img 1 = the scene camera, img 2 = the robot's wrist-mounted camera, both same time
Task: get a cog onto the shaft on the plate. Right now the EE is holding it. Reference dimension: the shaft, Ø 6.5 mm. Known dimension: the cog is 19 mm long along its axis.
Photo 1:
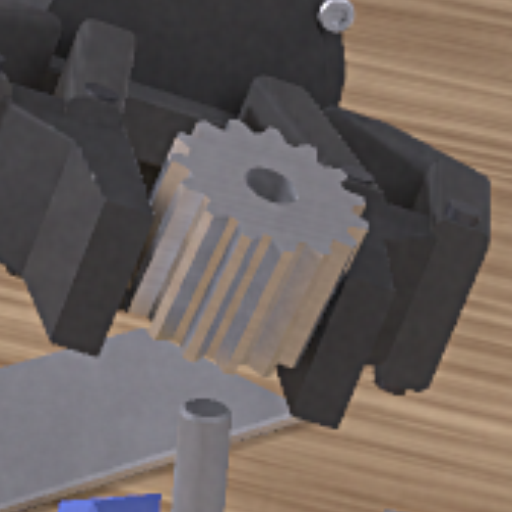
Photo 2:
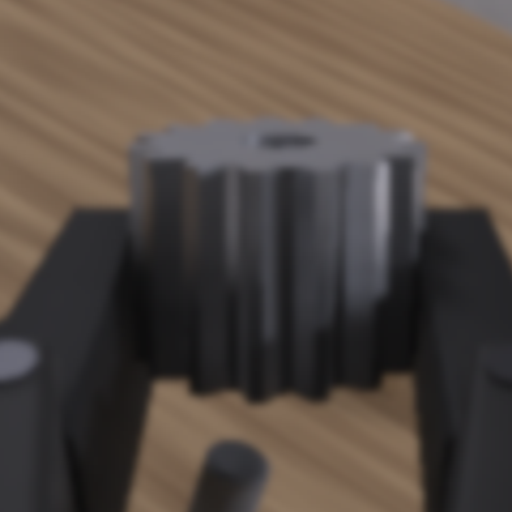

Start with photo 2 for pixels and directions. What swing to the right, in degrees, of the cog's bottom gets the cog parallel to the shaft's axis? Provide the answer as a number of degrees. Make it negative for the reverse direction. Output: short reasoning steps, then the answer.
Bottom at [276, 351]
10 mm back along its center line: [277, 241]
If it were straight, that would be at [308, 258]
The difference has a component of 35.6 px to the left
At about 11.76 px/mm, that's 35.6 / 11.76 = 3.0 mm
Its back end leans asin(3.0 / 10) = 17° that way, so its bottom points to the right
Answer: -17
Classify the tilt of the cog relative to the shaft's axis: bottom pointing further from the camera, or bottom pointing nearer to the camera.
Nearer
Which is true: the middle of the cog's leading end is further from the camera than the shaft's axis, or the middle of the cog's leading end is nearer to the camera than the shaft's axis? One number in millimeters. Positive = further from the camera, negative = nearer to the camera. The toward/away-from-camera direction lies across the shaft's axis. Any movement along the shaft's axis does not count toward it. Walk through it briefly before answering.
Photo 2: bottom at [276, 351], shaft at [239, 458]
Photo 1: bottom at [212, 306], shaft at [205, 407]
Let g be the gap along the axis, d the offset away from photo 2's camera, and s the offset to the right in photo 2
s ≈ 0.1 mm
In photo 2 it looks 10.1 mm out along the axis: 0.76 g + 0.64 d = 10.1
In photo 1 it looks 12.0 mm out along the axis: 0.92 g - 0.4 d - 0.01 s = 12.0
Solving: g = 13.1 mm, d = 0.2 mm
Answer: 0.2
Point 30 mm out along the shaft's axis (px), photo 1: [223, 174]
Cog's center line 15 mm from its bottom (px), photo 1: [259, 210]
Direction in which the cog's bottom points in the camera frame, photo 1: [-0.37, 0.80, 0.48]
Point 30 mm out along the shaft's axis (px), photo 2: [331, 189]
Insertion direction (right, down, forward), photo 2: [-0.29, 0.84, 0.46]
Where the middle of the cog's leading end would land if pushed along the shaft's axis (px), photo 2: [240, 458]
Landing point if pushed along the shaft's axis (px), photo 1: [205, 407]
